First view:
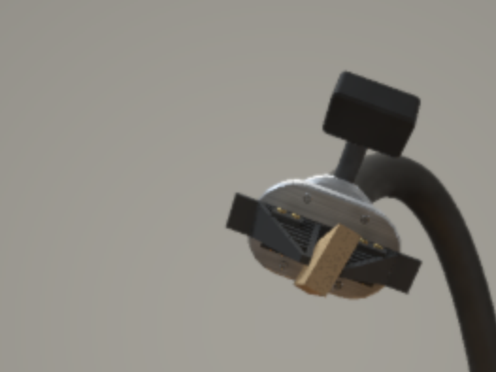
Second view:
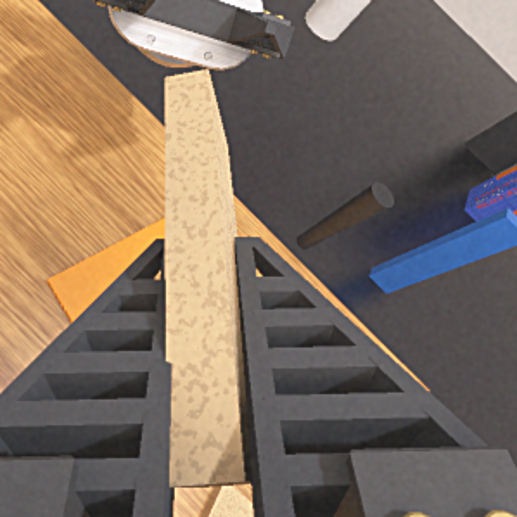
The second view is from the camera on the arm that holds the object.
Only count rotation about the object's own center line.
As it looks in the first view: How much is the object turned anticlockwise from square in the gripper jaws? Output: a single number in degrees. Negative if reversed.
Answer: -10.6
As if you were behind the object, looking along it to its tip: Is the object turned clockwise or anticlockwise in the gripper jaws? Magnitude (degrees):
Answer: 10.6 degrees anticlockwise
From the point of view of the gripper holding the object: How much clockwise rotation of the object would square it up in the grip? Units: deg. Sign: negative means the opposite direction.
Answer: 10.6
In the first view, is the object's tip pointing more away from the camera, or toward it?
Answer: toward
